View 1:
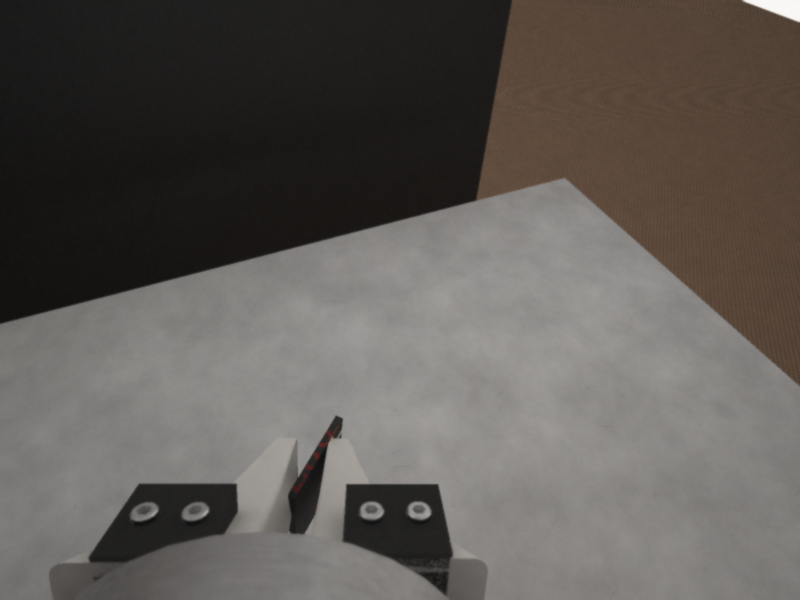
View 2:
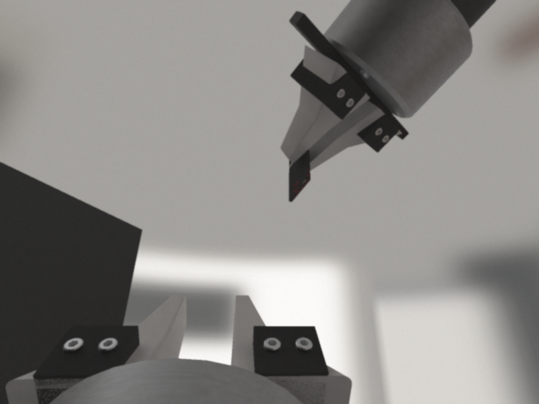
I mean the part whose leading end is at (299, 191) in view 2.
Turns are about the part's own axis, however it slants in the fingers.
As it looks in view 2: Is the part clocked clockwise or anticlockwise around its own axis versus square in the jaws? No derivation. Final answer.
anticlockwise

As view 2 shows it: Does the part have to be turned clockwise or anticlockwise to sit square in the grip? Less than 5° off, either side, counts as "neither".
clockwise

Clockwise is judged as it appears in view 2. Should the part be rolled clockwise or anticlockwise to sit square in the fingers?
clockwise
